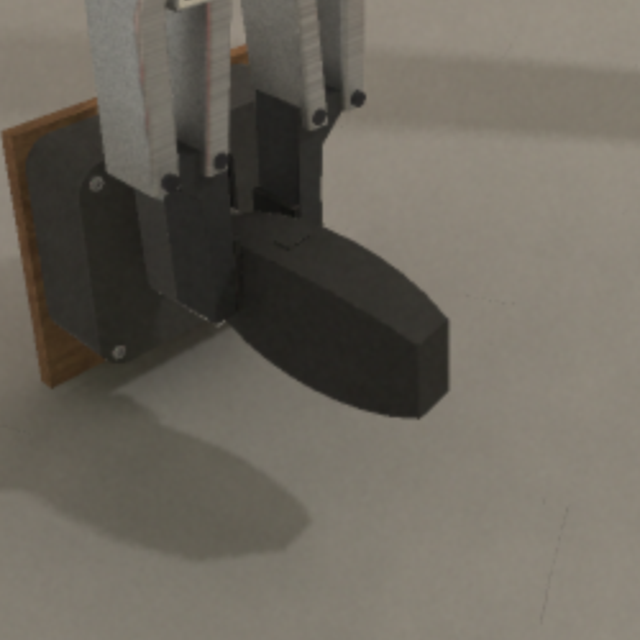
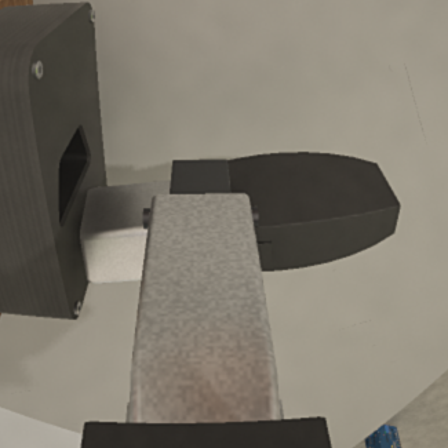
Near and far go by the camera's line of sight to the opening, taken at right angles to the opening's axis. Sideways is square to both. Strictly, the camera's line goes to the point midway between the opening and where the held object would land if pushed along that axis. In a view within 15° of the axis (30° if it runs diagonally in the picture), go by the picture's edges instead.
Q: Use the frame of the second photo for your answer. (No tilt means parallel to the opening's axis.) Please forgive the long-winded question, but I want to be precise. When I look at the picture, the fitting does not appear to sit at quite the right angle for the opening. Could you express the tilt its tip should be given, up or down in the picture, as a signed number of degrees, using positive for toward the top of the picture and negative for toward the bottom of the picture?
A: +7.3°
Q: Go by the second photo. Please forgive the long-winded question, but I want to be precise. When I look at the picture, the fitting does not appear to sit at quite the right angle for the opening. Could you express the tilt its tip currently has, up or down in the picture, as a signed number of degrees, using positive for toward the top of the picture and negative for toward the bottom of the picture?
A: -7.3°
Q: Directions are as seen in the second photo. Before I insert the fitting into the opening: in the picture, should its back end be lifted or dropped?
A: Dropped
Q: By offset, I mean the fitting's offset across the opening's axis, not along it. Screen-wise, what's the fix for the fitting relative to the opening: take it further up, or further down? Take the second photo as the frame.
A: Take it further up on the screen.
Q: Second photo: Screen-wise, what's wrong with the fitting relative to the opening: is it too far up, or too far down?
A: It's too far down on the screen.
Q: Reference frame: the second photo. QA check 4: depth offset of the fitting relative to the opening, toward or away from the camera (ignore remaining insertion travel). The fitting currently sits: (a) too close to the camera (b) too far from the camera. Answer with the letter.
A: b
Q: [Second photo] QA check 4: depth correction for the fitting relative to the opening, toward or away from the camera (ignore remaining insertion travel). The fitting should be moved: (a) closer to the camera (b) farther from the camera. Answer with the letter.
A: a
